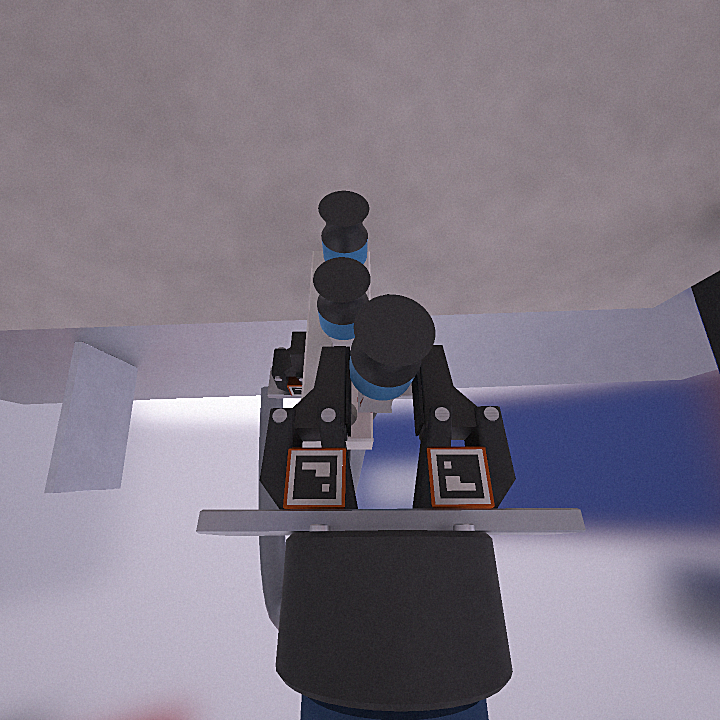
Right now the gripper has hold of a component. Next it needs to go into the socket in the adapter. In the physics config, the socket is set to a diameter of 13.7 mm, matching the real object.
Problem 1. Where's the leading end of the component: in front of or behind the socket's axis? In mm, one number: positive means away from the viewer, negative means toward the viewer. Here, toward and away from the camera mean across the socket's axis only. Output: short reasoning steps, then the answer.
Tip at (370, 400), socket at (343, 414)
Gap along the axis ≈ 13.4 mm
Pushed straight in, it lands at (369, 410)
Its miss has a component of 4.1 px away from the viewer
Scale that way ≈ 1.98 px/mm
Offset = 4.1 / 1.98 = 2.1 mm
Answer: 2.1

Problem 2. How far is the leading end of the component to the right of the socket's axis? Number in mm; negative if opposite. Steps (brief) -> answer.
Tip at (370, 400), socket at (343, 414)
Gap along the axis ≈ 13.4 mm
Pushed straight in, it lands at (369, 410)
Its miss has a component of 26.1 px to the right
Scale that way ≈ 2.08 px/mm
Offset = 26.1 / 2.08 = 12.5 mm
Answer: 12.5

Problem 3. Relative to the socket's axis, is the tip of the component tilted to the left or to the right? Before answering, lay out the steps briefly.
Tip at (370, 400)
50 mm back along its center line: (387, 350)
If it were straight, that would be at (377, 345)
The difference has a component of 10.0 px to the right
At about 3.14 px/mm, that's 10.0 / 3.14 = 3.2 mm
Its tail end leans asin(3.2 / 50) = 4° that way, so its tip points to the left
Answer: Left

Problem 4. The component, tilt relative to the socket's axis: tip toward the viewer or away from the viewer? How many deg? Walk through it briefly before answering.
If it were straight, the component would be seen about 21° from end-on
It's seen about 20° from end-on
Its tail end leans 21 - 20 = 1° toward the viewer, so its tip points away from the viewer
Answer: Away, 1°
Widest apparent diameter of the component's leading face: 23 px
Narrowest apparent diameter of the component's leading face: 22 px
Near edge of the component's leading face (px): (370, 412)
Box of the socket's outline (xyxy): [328, 400, 357, 428]
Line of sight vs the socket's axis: 19°
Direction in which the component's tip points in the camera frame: [-0.08, 0.40, 0.91]
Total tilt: 4°
